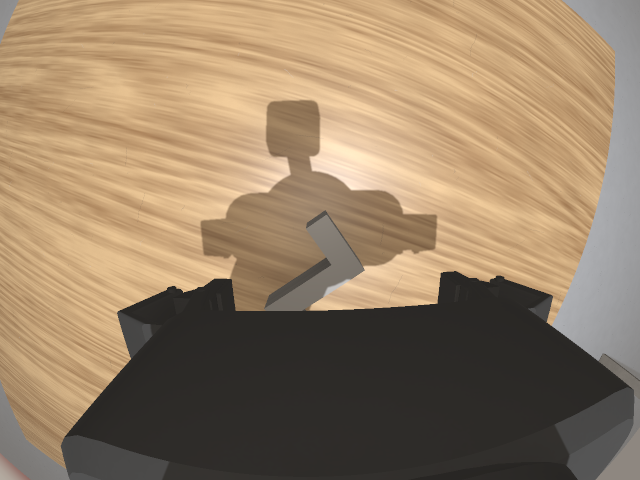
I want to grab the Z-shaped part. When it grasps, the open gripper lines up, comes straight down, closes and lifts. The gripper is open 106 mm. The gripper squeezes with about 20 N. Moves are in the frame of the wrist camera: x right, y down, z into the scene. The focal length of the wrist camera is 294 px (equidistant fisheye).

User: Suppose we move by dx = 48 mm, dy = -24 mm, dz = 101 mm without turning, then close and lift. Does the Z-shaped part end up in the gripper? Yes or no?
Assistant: No

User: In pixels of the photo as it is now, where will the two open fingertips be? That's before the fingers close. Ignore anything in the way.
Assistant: (324, 248) and (443, 244)

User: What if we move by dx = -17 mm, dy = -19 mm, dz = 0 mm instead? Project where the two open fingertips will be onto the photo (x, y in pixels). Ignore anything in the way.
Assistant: (203, 262) and (409, 257)

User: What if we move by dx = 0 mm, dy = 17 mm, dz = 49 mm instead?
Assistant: (255, 311) and (409, 305)
